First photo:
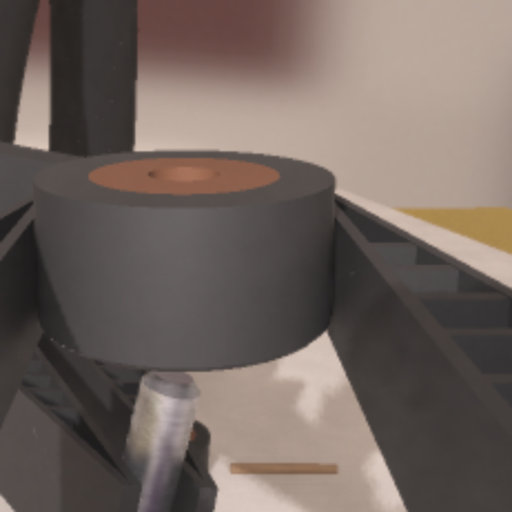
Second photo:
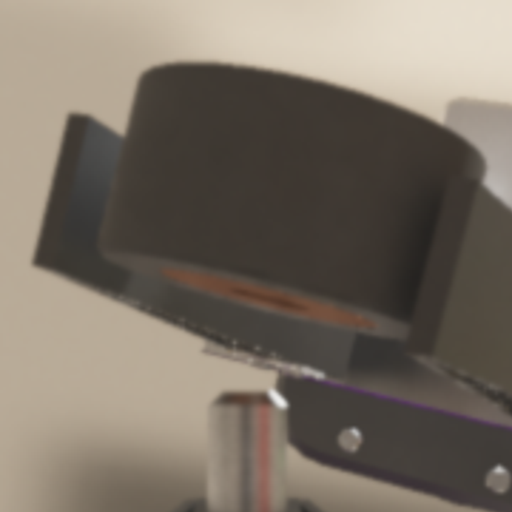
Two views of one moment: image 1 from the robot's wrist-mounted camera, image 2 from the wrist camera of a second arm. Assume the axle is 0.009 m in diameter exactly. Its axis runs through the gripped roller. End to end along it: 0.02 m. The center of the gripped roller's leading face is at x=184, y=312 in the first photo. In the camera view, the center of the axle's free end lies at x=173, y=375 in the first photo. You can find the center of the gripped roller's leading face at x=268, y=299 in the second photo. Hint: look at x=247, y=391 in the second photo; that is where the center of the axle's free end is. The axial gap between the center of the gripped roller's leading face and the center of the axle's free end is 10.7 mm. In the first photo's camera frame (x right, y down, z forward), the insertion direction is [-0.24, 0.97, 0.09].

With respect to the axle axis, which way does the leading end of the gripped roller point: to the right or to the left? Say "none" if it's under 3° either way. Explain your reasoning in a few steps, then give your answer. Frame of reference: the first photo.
Leading end at x=184, y=312
10 mm back along its center line: x=184, y=243
If it were straight, that would be at x=201, y=244
The difference has a component of 17.0 px to the left
At about 7.19 px/mm, that's 17.0 / 7.19 = 2.4 mm
Its rear end leans asin(2.4 / 10) = 14° that way, so its leading end points to the right
=> right
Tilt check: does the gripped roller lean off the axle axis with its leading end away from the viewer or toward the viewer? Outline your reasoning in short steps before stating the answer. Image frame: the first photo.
If it were straight, the gripped roller would be seen about 74° from end-on
It's seen about 70° from end-on
Its rear end leans 74 - 70 = 4° toward the viewer, so its leading end points away from the viewer
=> away
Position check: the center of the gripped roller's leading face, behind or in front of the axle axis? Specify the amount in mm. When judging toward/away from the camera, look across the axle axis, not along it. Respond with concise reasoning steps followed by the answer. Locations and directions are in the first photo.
The first photo: leading end at x=184, y=312, axle at x=173, y=375
The second photo: leading end at x=268, y=299, axle at x=247, y=391
Let g be the gap along the axis, d the offset away from the first photo's camera, and s the offset to the right in the first photo
s ≈ -0.7 mm
In the first photo it looks 8.6 mm out along the axis: 0.94 g + 0.35 d = 8.6
In the second photo it looks 2.4 mm across the axis (right is positive): -0.44 d - 0.9 s = 2.4
Solving: g = 10.6 mm, d = -4.0 mm
=> in front, 4.0 mm
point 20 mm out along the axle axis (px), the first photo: x=206, y=244
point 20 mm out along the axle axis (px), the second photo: x=247, y=213
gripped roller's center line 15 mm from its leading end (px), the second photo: x=300, y=172
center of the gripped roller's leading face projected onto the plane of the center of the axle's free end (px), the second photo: x=268, y=392
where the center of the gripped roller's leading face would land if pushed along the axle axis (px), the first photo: x=166, y=384
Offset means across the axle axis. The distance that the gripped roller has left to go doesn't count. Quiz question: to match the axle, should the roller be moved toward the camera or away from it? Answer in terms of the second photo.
Toward it
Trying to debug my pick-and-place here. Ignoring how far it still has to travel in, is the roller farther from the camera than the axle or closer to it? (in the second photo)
Farther
